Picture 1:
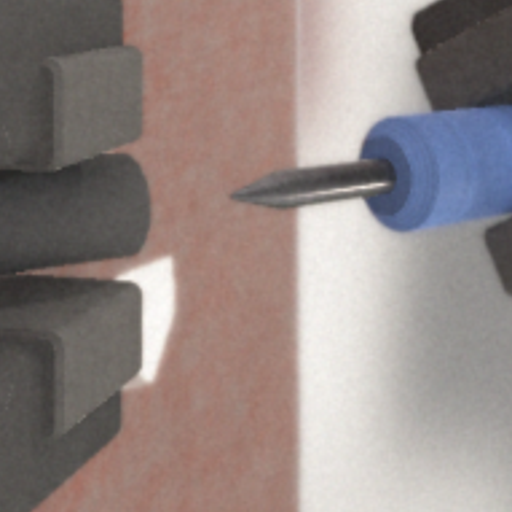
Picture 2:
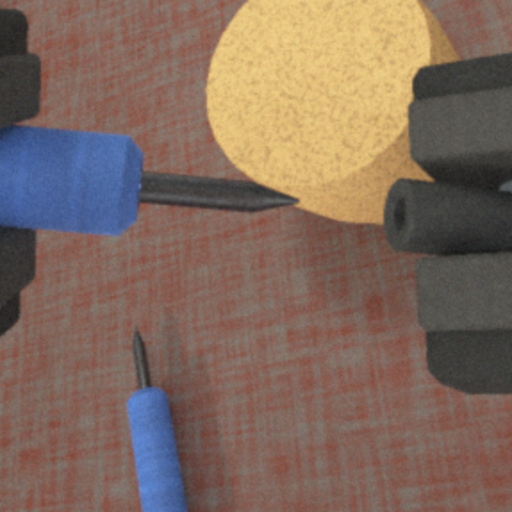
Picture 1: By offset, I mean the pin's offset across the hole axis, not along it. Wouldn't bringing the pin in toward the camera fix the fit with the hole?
Yes

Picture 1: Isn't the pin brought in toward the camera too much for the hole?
No

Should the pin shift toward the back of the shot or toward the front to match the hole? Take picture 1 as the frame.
Toward the front

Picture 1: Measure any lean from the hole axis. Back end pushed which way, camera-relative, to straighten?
Toward the camera.

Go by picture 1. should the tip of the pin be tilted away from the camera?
yes
